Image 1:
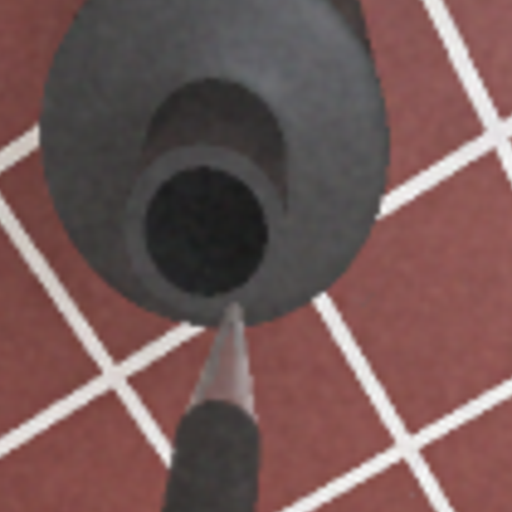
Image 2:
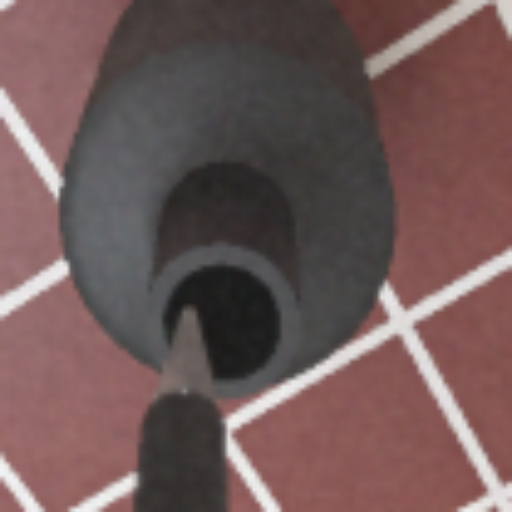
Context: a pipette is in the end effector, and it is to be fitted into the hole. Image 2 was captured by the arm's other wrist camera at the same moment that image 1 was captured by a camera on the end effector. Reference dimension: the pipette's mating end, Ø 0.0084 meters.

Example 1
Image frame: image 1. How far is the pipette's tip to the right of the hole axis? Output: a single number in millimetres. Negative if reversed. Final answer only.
4.5

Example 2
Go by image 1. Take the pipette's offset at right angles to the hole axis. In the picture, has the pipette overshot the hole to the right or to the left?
It has overshot to the right.

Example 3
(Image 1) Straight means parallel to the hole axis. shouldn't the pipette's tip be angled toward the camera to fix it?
no

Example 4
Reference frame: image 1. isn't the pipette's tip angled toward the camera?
yes

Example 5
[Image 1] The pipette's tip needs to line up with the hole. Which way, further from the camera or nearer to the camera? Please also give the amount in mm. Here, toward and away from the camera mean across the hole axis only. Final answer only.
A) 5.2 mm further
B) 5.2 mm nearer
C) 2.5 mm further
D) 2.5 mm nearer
B

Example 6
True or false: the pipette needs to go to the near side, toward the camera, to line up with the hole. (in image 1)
True

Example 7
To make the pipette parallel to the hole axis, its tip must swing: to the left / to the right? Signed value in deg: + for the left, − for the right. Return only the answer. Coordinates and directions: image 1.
1

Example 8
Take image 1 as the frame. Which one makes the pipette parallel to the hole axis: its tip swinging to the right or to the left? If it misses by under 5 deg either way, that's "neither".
neither
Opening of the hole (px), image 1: (205,233)
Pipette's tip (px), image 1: (234,309)
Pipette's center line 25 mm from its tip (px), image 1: (225,384)
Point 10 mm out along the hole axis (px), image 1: (203,255)
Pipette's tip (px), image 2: (189,314)
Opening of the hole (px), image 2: (222,324)
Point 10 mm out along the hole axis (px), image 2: (221,351)
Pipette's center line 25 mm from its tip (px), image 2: (186,381)
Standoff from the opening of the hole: 12.7 mm
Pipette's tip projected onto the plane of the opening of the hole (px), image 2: (192,281)
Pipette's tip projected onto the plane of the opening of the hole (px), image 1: (236,279)
